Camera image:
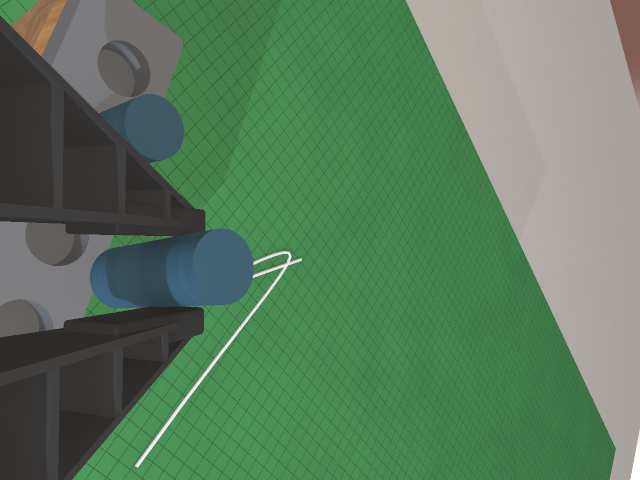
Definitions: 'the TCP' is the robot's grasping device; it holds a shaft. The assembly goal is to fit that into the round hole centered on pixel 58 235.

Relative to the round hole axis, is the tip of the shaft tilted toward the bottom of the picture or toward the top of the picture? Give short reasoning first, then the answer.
Tip at (119, 277)
50 mm back along its center line: (224, 266)
If it were straight, that would be at (220, 280)
The difference has a component of 13.7 px toward the top of the picture
At about 4.22 px/mm, that's 13.7 / 4.22 = 3.2 mm
Its tail end leans asin(3.2 / 50) = 4° that way, so its tip points toward the bottom of the picture
So: down
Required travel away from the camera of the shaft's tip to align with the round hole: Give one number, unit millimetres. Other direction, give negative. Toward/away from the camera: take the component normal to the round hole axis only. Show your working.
Tip at (119, 277), round hole at (58, 235)
Gap along the axis ≈ 18.8 mm
Pushed straight in, it lands at (91, 277)
Its miss has a component of 32.2 px further from the camera
Scale that way ≈ 3.2 px/mm
Offset = 32.2 / 3.2 = 10.1 mm
So: -10.1
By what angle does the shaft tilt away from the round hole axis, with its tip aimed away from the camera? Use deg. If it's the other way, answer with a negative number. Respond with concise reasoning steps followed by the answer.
If it were straight, the shaft would be seen about 27° from end-on
It's seen about 28° from end-on
Its tail end leans 28 - 27 = 1° further from the camera, so its tip points nearer to the camera
So: -1
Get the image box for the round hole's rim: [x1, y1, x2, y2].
[25, 204, 89, 266]
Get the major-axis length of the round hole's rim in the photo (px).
64
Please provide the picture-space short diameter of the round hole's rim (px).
61
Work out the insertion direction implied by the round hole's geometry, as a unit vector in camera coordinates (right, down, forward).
[-0.72, 0.03, 0.69]
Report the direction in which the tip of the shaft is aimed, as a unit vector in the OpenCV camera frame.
[-0.74, 0.10, 0.67]
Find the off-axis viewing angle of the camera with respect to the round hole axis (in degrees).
21
